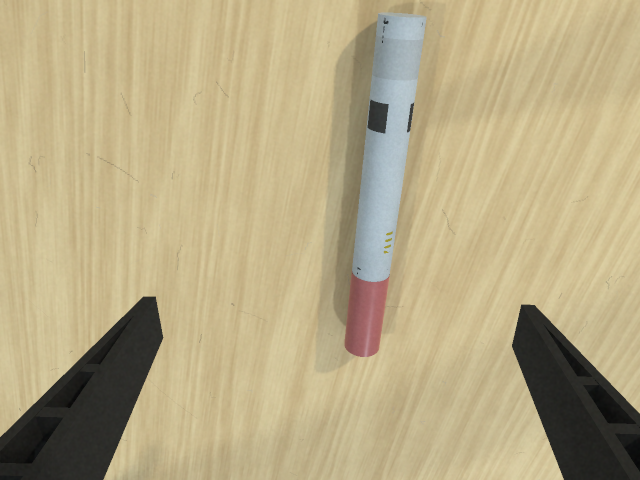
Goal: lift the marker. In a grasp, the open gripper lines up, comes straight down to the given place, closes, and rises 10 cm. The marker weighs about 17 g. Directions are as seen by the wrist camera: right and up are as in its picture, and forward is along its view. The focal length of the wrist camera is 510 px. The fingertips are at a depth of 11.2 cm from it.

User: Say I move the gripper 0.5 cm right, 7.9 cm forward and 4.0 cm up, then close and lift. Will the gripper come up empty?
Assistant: Yes.

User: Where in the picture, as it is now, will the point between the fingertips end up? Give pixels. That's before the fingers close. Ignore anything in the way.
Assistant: (343, 179)

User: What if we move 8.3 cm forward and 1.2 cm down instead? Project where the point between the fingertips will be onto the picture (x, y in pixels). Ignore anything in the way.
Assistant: (329, 317)

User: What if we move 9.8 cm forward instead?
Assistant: (328, 283)
